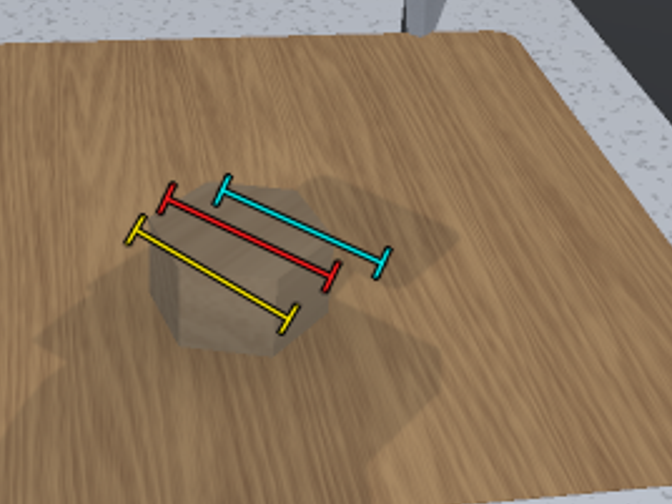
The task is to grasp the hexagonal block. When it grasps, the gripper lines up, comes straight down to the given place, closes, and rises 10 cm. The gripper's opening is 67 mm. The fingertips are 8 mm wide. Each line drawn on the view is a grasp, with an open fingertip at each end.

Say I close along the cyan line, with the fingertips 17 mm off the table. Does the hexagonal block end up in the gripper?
No.
